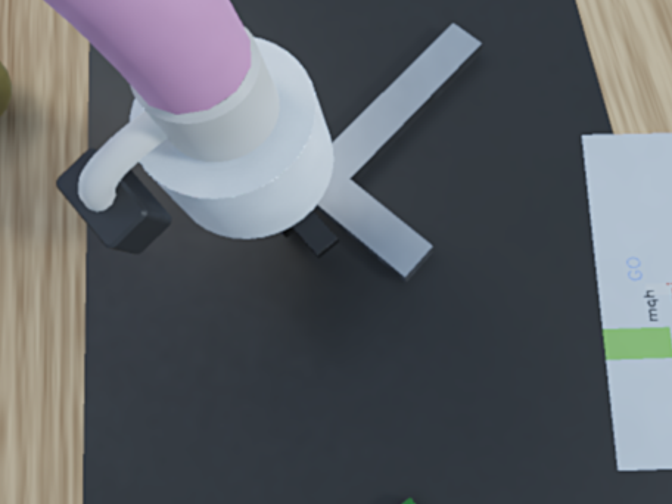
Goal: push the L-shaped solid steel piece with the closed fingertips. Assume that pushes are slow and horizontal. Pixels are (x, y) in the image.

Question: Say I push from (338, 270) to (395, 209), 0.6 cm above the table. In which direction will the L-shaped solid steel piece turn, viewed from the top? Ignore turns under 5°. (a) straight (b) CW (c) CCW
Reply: c
